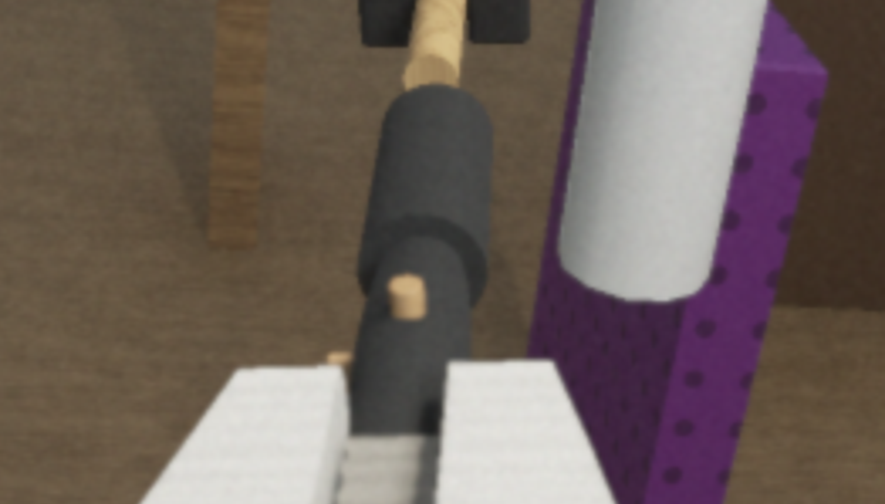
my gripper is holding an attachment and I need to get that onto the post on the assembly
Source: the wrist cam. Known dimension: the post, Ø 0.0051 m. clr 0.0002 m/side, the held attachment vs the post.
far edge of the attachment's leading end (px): (431,184)
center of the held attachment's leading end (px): (437,134)
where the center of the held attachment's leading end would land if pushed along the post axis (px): (443,80)
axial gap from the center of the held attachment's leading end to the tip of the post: 12 mm
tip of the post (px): (431,80)
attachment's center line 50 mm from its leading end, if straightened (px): (399,481)

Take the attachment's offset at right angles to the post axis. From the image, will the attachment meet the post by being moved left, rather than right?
Yes

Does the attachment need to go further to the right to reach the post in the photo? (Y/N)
N
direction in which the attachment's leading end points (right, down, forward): [0.00, -0.55, 0.83]
